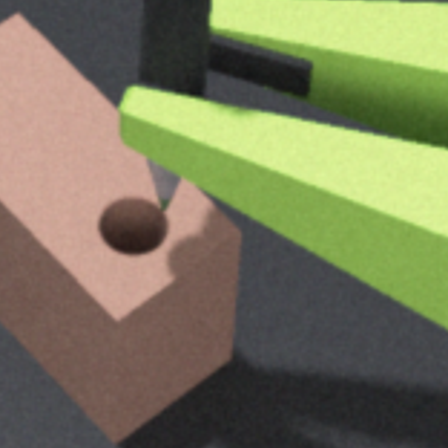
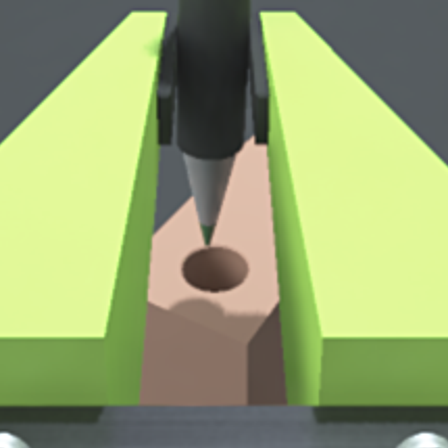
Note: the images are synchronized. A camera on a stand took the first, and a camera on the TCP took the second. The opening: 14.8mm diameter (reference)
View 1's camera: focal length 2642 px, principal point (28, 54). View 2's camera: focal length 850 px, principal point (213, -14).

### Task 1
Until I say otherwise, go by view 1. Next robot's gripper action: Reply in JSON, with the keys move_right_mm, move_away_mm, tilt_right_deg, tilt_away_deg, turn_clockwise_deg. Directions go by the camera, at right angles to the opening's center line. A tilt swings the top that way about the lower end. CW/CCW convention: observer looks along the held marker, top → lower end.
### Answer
{"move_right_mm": -6.4, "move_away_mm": 3.6, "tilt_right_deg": -1, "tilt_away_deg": -2, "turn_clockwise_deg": 0}
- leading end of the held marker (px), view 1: (164, 208)
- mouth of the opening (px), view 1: (133, 225)
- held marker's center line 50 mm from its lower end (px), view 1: (173, 57)
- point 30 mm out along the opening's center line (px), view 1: (135, 144)
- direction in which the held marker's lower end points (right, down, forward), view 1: [0.00, 0.63, 0.78]
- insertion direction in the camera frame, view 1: [0.02, 0.60, 0.80]
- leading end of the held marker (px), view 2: (207, 244)
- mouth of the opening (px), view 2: (215, 267)
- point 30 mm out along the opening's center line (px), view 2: (213, 150)
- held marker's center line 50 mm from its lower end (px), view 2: (214, 23)
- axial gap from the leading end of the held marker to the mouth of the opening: 12.1 mm
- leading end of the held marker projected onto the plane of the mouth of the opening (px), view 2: (208, 290)
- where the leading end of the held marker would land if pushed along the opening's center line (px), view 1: (163, 240)

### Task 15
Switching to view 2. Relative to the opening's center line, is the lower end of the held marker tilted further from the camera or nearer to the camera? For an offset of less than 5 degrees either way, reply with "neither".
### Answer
neither

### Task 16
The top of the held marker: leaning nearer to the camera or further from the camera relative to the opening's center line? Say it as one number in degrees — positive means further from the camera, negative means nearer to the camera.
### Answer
-0.1
